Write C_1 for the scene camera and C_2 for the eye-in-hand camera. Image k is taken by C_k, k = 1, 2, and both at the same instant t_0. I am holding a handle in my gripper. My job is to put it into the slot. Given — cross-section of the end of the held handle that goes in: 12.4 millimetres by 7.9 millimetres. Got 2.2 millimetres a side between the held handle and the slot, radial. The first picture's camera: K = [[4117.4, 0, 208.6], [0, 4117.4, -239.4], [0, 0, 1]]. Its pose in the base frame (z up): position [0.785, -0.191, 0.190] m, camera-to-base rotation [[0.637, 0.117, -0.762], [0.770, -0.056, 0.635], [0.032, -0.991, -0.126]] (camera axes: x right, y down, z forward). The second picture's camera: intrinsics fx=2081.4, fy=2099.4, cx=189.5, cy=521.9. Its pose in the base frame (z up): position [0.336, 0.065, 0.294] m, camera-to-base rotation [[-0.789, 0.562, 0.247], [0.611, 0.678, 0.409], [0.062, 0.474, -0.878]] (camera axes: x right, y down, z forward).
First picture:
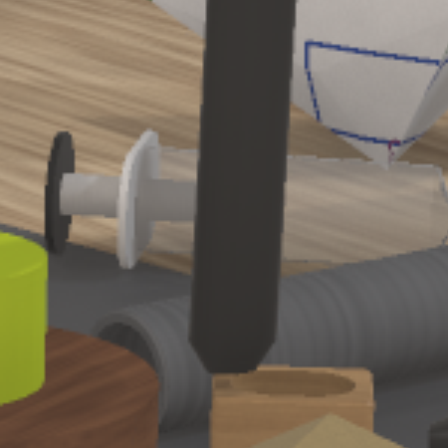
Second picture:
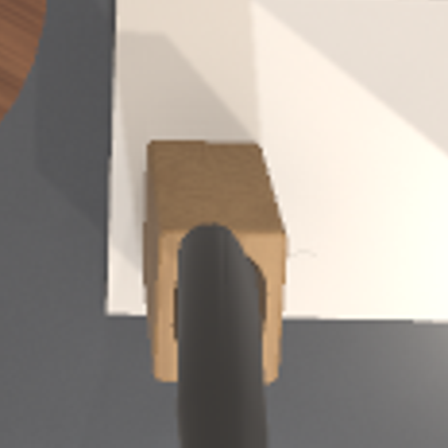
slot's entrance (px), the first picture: (292, 383)
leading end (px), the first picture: (230, 368)
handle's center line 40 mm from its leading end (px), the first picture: (247, 76)
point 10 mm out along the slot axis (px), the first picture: (295, 309)
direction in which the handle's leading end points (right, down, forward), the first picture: [-0.05, 0.98, 0.19]
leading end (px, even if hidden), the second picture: (217, 254)
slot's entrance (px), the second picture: (220, 308)
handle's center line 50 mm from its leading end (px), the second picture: (223, 432)
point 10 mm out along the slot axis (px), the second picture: (225, 339)
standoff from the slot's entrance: 2.0 mm
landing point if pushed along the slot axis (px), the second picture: (216, 249)
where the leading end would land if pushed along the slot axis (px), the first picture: (230, 382)
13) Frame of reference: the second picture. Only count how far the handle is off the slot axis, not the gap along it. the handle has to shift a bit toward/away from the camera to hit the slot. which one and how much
away, 8.3 mm
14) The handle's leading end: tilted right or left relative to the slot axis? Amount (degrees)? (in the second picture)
right, 4°
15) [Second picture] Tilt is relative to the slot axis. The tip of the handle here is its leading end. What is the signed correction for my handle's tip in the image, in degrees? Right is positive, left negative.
-4°
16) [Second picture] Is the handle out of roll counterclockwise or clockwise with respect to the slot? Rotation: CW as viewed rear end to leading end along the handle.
counterclockwise
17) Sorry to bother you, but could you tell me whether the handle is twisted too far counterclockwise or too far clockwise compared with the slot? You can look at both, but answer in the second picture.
Counterclockwise
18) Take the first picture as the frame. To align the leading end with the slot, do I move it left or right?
right
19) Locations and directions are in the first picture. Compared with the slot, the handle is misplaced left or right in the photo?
Left
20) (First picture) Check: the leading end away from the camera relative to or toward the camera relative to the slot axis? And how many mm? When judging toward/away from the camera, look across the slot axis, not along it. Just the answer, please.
toward, 1.0 mm
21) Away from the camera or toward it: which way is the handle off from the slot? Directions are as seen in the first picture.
toward
